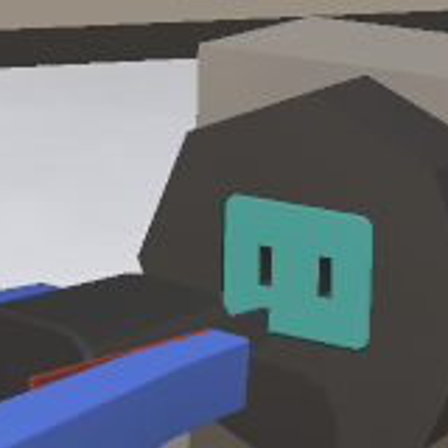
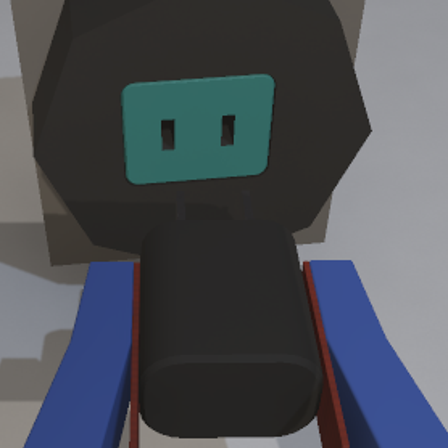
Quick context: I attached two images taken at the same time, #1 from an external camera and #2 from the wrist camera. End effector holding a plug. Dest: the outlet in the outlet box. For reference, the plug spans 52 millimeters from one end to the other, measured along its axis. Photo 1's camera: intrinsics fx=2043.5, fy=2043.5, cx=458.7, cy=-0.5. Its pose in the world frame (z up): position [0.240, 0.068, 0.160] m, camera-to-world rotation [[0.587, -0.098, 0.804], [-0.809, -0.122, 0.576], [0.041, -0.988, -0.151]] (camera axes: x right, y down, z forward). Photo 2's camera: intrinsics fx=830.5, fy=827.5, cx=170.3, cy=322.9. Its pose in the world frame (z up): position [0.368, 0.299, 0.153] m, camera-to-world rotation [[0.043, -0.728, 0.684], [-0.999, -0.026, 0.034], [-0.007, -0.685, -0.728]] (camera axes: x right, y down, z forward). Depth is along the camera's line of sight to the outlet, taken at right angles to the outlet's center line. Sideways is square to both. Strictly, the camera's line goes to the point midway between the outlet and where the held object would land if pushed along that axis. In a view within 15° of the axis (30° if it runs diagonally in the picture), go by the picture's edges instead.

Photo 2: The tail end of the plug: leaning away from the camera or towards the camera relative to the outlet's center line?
towards

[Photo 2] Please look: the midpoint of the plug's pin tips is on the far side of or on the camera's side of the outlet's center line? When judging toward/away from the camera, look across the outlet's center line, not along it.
far side

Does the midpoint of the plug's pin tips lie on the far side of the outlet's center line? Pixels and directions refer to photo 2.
yes

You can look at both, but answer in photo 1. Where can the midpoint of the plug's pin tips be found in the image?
x=237, y=317

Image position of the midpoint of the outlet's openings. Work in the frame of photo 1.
x=295, y=271

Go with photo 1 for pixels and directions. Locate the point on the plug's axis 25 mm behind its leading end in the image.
x=141, y=343

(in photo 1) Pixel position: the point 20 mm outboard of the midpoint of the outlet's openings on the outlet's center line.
x=235, y=298

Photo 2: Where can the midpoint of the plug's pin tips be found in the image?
x=212, y=203

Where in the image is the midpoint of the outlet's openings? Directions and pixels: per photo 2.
x=198, y=132

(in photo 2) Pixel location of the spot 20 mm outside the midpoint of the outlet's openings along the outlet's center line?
x=212, y=191

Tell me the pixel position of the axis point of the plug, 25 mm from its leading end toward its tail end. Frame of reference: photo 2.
x=219, y=284

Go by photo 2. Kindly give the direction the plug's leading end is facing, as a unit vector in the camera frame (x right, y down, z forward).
[-0.02, -0.68, 0.73]

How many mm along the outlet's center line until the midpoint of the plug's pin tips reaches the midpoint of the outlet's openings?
19.3 mm

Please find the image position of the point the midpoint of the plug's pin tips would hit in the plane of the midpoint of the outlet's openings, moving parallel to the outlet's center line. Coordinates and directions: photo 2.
x=198, y=146

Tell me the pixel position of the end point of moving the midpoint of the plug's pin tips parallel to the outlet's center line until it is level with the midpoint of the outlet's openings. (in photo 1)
x=294, y=290

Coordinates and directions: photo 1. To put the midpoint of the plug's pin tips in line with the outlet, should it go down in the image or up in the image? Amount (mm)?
3.0 mm up

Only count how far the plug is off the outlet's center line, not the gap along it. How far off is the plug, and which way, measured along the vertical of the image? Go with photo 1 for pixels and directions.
3.0 mm toward the bottom
